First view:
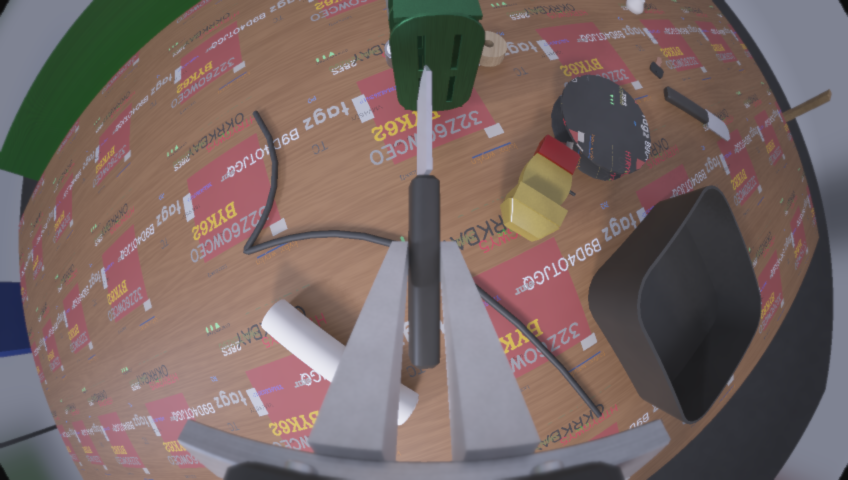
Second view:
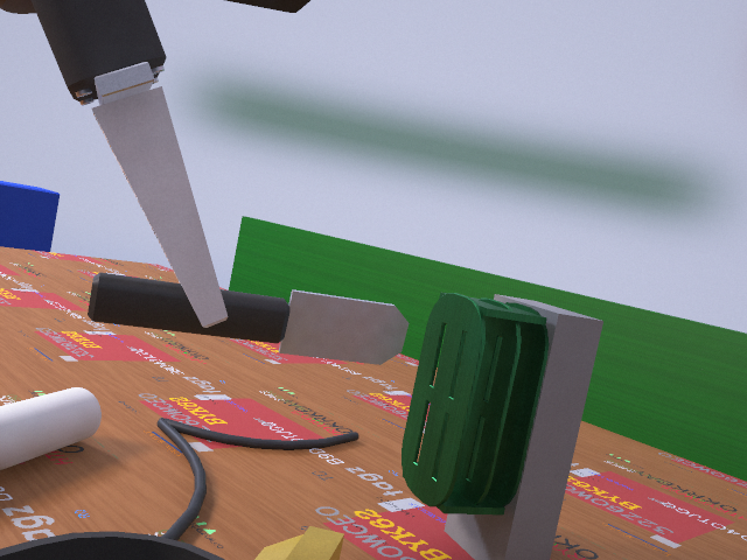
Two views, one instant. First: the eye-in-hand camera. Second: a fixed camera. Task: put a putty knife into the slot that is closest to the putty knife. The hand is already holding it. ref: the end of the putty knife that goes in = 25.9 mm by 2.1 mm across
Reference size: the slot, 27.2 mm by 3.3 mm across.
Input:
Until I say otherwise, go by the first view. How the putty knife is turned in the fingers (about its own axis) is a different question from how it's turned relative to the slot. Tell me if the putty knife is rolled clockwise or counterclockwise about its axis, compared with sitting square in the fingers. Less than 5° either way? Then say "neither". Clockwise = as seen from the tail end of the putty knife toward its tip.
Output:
Clockwise

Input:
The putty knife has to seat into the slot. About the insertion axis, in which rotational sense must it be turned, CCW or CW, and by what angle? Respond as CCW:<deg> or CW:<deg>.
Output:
CCW:9

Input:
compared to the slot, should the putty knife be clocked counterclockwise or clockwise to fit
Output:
counterclockwise

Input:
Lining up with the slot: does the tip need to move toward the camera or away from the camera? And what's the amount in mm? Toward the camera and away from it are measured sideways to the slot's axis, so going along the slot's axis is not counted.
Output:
Away, 5.6 mm

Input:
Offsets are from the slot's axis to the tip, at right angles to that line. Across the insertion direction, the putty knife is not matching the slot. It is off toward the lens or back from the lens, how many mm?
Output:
Toward the lens, 5.6 mm.

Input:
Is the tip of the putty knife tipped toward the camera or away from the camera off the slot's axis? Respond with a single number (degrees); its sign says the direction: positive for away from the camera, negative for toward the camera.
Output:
-1

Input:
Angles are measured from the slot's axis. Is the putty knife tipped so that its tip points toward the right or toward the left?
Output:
Its tip points toward the right.
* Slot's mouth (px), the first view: [421, 54]
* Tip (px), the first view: [423, 73]
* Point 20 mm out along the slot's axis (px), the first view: [424, 85]
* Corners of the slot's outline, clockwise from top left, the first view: [417, 36], [425, 36], [424, 70], [418, 70]
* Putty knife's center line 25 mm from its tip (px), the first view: [423, 120]
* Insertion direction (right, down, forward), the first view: [-0.08, -0.99, 0.09]
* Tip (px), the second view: [404, 337]
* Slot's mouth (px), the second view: [437, 354]
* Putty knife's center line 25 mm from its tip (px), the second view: [348, 329]
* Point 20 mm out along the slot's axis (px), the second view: [396, 349]
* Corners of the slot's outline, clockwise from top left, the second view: [442, 322], [446, 324], [433, 386], [429, 384]
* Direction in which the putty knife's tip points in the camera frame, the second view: [0.93, 0.15, 0.34]
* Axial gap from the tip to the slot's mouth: 17.0 mm
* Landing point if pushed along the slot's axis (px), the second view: [440, 341]
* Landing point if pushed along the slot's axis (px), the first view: [420, 47]
